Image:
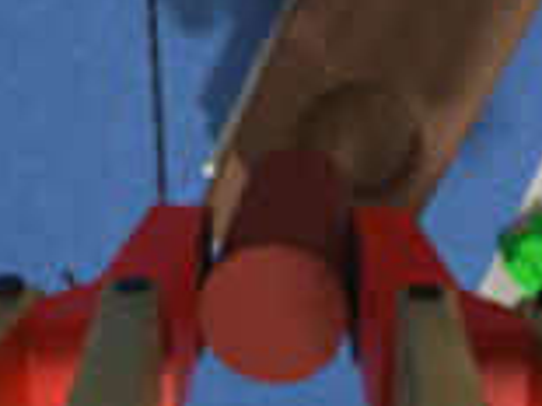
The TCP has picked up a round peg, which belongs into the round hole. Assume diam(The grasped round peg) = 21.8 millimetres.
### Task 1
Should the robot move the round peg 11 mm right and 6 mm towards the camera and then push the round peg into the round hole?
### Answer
No. Swing the round peg's back end 3° away from the camera, pivoting on its tip. Then make that move, and guide it straight in.
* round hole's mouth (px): (355, 148)
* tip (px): (295, 199)
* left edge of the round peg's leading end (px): (241, 194)
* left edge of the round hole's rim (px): (294, 142)
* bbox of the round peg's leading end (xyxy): [241, 146, 350, 250]
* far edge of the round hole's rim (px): (350, 205)
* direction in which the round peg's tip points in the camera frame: [0.09, -0.24, 0.97]
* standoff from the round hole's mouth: 16 mm
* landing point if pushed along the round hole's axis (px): (300, 171)
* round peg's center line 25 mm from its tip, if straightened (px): (287, 251)
